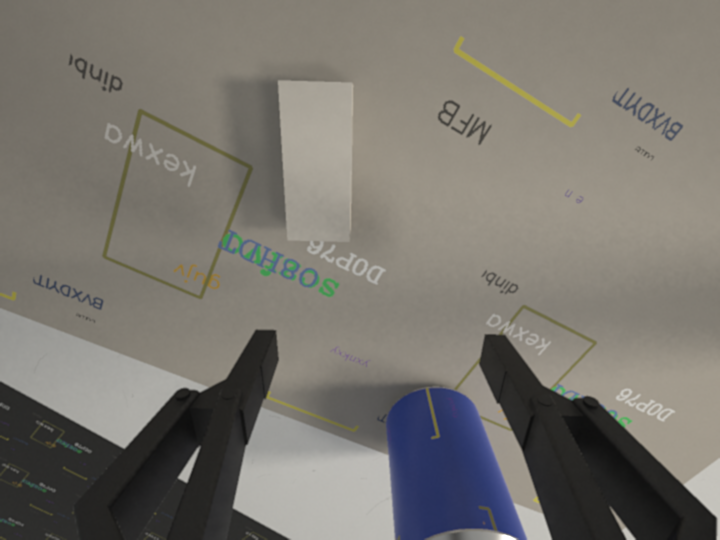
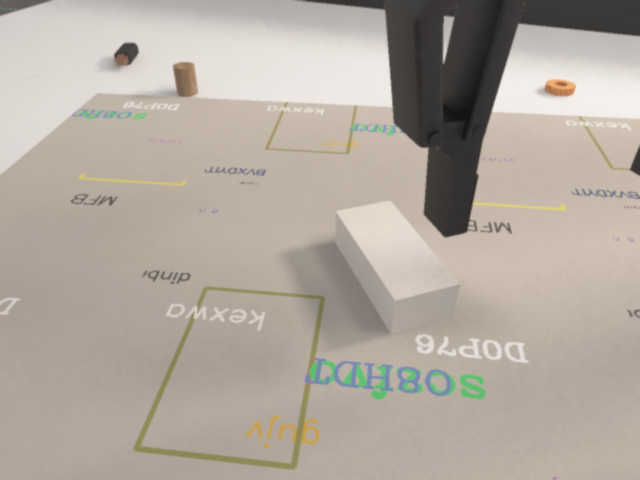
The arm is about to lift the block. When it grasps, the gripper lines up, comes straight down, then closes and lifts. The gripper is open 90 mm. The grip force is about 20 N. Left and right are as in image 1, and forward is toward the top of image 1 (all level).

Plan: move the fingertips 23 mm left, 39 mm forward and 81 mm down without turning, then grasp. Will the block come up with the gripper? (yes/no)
yes

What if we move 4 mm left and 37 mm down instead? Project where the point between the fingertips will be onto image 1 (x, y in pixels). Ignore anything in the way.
[369, 305]

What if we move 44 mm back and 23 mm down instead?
[376, 387]
